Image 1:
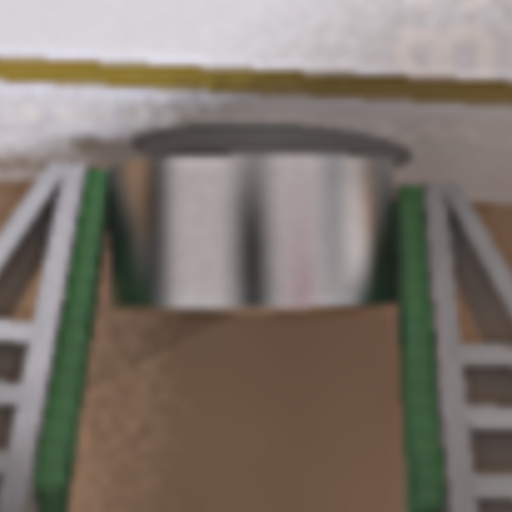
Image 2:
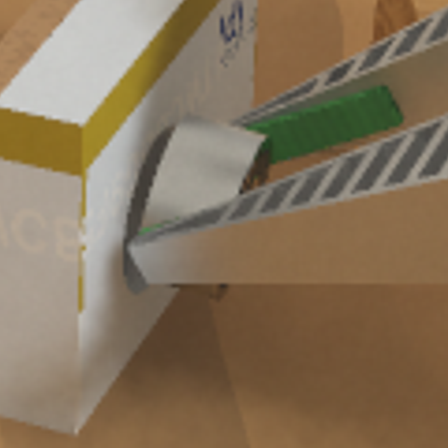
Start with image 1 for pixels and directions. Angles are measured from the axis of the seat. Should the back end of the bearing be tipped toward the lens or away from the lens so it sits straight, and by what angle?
Toward the lens, 8°
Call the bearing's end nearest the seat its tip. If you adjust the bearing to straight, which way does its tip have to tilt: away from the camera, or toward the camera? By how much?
Away from the camera, 8 degrees
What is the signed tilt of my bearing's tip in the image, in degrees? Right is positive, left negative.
-4°
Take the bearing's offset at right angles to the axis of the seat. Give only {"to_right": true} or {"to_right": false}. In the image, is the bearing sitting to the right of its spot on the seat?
{"to_right": false}
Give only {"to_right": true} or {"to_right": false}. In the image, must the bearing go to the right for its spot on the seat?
{"to_right": true}
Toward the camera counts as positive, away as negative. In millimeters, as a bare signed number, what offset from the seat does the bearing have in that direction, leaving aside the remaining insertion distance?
4.0
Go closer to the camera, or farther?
Farther.
